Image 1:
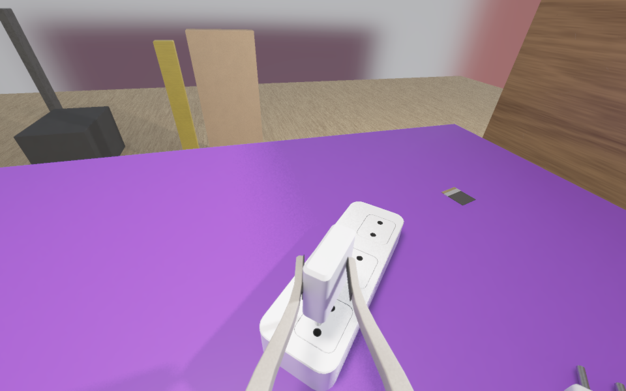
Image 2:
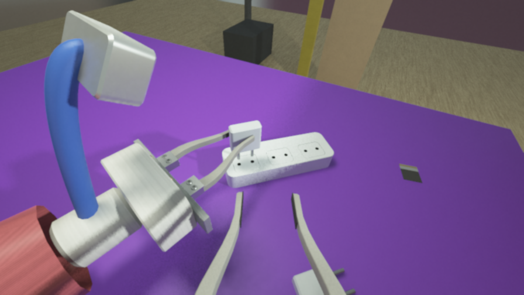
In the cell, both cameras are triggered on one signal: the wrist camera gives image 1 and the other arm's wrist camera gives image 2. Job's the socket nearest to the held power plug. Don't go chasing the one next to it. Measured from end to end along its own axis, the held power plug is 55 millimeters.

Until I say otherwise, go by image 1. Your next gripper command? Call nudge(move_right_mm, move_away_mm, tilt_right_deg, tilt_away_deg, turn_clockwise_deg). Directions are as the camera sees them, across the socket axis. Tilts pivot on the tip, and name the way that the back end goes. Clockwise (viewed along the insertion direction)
nudge(0.2, 0.5, 0, 0, 2)

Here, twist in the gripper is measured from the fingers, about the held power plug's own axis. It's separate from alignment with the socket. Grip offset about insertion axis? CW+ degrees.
+27°

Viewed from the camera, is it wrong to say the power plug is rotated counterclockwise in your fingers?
Yes
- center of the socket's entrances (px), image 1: x=324, y=319
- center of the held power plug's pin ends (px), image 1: x=325, y=309
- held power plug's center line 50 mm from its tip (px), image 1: x=330, y=254
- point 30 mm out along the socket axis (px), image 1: x=327, y=291
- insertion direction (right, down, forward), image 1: [-0.03, 0.81, 0.58]
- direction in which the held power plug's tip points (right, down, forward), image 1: [-0.03, 0.81, 0.58]
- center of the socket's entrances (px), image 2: x=245, y=162
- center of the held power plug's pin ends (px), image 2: x=245, y=157
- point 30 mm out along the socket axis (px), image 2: x=245, y=147
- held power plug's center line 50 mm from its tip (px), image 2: x=245, y=129
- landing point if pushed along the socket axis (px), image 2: x=245, y=162
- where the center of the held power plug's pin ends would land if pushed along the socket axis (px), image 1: x=324, y=320

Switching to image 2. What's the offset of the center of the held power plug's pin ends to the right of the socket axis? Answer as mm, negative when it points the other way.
-0.5
